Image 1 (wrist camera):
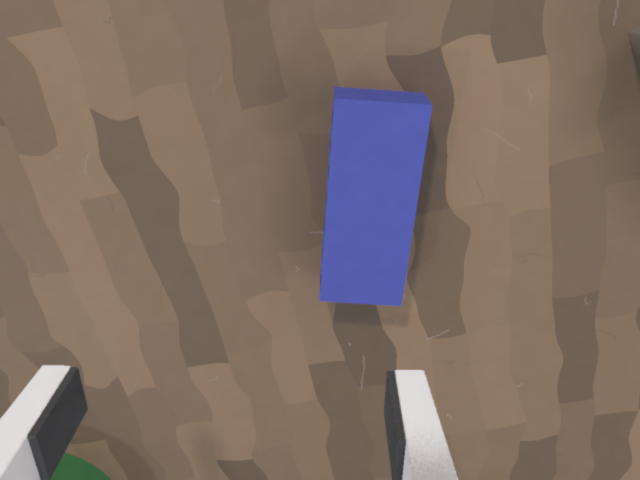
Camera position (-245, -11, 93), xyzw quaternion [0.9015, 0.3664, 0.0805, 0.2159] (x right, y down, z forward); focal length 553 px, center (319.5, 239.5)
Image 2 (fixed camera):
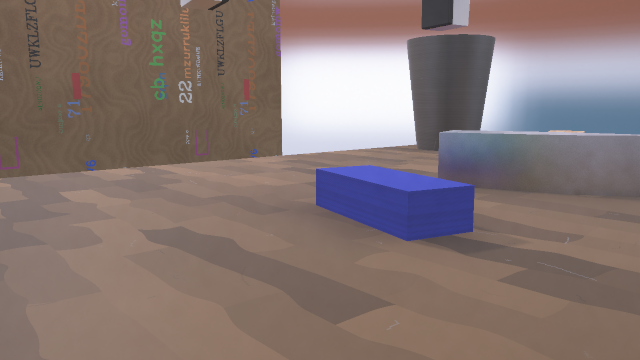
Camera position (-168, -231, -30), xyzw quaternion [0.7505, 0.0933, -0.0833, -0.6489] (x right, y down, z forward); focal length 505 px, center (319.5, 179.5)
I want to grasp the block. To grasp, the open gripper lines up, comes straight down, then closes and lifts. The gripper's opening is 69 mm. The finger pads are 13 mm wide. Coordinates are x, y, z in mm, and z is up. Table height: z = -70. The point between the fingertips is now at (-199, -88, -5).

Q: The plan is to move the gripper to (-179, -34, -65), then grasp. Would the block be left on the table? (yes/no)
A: no

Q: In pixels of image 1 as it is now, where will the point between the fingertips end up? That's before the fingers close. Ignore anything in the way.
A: (428, 190)

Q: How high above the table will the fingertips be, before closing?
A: 5 mm

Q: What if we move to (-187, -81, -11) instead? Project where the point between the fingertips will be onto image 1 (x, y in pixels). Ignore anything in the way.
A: (293, 385)

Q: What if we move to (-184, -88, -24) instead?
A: (287, 371)

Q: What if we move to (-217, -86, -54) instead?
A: (217, 240)

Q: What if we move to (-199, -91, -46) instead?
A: (248, 301)

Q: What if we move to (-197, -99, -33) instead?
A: (229, 348)

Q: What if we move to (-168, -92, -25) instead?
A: (321, 407)

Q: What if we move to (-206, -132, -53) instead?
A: (154, 351)
